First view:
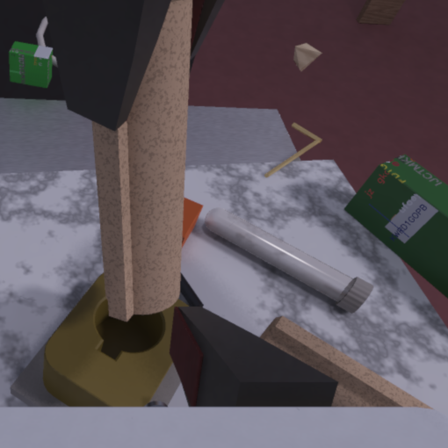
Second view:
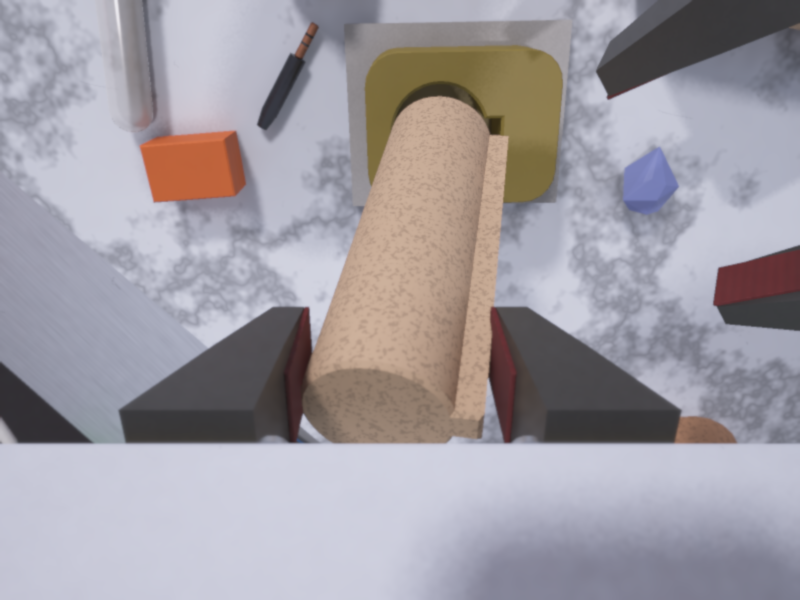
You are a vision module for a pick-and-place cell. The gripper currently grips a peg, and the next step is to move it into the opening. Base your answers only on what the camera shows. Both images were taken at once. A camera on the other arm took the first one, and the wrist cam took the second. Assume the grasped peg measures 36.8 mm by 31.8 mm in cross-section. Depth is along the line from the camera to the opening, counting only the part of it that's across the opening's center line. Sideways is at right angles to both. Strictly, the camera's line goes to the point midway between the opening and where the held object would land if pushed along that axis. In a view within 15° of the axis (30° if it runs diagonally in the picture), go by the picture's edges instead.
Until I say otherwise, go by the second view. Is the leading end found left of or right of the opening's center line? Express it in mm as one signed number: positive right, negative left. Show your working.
Leading end at (440, 142), opening at (439, 133)
Gap along the axis ≈ 23.0 mm
Pushed straight in, it lands at (436, 130)
Its miss has a component of 3.1 px left
Scale that way ≈ 2.85 px/mm
Offset = 3.1 / 2.85 = 1.1 mm
So: -1.1
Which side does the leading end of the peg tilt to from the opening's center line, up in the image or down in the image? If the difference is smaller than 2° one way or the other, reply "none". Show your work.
Leading end at (440, 142)
50 mm back along its center line: (417, 239)
If it were straight, that would be at (452, 180)
The difference has a component of 62.9 px down in the image
At about 3.83 px/mm, that's 62.9 / 3.83 = 16.4 mm
Its back end leans asin(16.4 / 50) = 19° that way, so its leading end points up in the image
So: up
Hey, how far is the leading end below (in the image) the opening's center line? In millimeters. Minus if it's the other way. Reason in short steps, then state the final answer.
Leading end at (440, 142), opening at (439, 133)
Gap along the axis ≈ 23.0 mm
Pushed straight in, it lands at (436, 130)
Its miss has a component of 2.9 px up in the image
Scale that way ≈ 2.91 px/mm
Offset = 2.9 / 2.91 = 1.0 mm
So: -1.0
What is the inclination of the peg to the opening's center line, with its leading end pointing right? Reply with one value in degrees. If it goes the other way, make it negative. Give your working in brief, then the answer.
Leading end at (440, 142)
50 mm back along its center line: (417, 239)
If it were straight, that would be at (452, 180)
The difference has a component of 32.6 px left
At about 3.95 px/mm, that's 32.6 / 3.95 = 8.3 mm
Its back end leans asin(8.3 / 50) = 10° that way, so its leading end points right
So: 10
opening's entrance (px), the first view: (129, 320)
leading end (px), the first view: (142, 292)
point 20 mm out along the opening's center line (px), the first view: (137, 297)
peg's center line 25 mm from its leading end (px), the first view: (141, 243)
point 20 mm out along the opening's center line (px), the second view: (443, 144)
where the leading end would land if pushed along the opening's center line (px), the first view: (132, 320)
